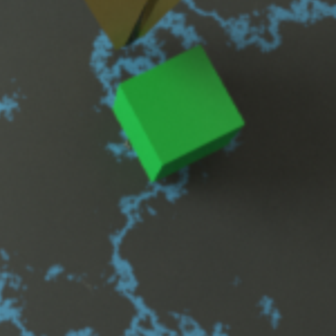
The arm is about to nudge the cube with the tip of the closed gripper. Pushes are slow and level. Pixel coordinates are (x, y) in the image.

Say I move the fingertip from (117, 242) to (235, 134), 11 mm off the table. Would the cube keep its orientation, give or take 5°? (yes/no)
no
